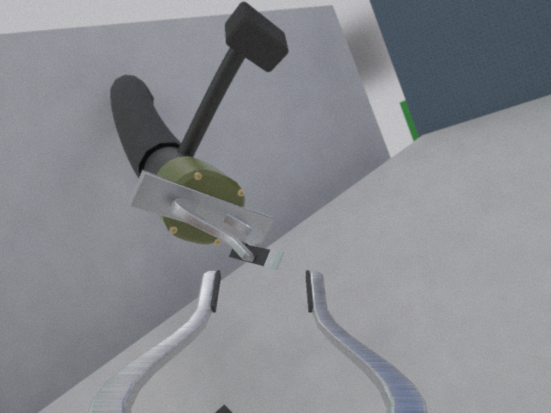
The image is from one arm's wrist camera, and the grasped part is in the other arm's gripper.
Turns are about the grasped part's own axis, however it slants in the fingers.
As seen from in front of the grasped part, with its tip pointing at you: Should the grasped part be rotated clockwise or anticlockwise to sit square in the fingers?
Anticlockwise
